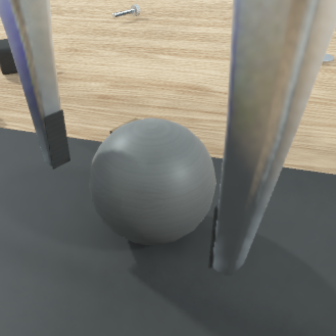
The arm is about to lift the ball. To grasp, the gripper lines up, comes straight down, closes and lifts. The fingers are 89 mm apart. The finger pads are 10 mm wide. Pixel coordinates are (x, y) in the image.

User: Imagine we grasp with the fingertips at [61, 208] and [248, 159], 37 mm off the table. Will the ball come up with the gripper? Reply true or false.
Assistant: true
